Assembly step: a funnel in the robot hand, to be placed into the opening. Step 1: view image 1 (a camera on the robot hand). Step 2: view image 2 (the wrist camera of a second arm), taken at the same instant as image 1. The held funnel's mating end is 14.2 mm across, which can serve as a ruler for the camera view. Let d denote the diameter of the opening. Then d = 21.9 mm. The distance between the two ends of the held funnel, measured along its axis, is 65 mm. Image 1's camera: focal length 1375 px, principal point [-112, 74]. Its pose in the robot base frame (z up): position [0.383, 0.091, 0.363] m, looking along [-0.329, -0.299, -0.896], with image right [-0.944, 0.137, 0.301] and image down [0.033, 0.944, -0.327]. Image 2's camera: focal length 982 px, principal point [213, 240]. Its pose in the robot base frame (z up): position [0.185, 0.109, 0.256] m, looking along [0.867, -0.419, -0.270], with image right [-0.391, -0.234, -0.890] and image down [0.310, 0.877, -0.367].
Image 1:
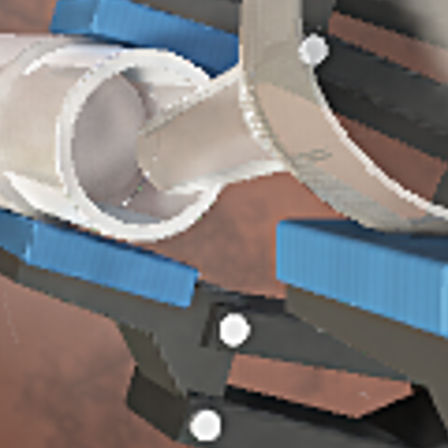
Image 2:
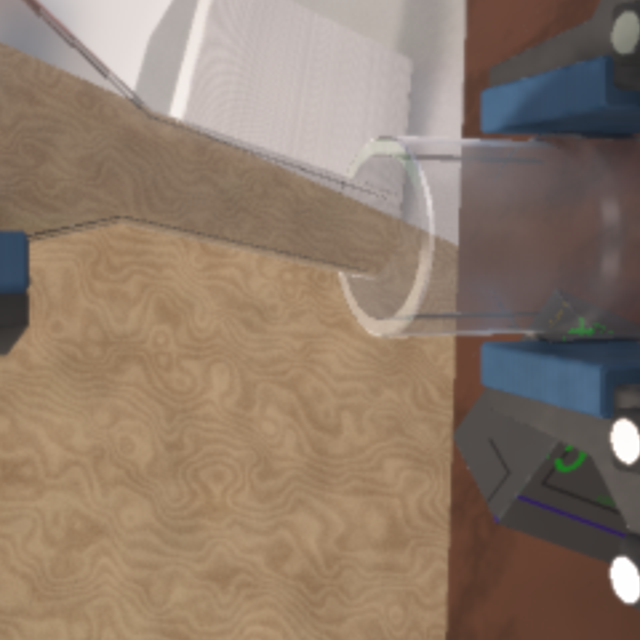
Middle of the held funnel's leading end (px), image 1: [174, 153]
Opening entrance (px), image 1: [146, 145]
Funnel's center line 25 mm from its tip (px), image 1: [264, 115]
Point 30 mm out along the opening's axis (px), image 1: [257, 167]
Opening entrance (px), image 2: [377, 236]
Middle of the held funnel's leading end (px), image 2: [379, 235]
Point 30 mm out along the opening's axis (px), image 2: [157, 235]
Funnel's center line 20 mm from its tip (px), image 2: [232, 194]
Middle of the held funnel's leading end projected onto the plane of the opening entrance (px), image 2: [391, 235]
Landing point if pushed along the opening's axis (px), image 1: [169, 152]

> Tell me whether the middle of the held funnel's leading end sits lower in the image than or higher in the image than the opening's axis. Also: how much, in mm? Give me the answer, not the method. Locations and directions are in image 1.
0.3 mm lower

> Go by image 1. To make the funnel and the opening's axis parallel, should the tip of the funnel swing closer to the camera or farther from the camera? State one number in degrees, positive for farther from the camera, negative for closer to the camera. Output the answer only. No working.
-4

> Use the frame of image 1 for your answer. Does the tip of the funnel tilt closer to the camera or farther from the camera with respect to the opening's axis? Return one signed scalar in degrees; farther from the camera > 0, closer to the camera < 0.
+4

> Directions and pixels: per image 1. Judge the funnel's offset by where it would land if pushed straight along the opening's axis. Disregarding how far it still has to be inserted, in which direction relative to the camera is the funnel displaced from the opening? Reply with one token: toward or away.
away

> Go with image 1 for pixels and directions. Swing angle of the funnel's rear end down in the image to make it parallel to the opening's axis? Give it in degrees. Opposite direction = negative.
+15

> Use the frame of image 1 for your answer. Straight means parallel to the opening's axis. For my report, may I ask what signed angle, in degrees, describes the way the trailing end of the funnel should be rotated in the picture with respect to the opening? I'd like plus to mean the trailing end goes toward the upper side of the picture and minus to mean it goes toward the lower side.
-15°

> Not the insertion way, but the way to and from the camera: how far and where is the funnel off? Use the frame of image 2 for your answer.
3.6 mm too close to the camera

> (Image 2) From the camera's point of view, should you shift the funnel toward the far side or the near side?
The far side
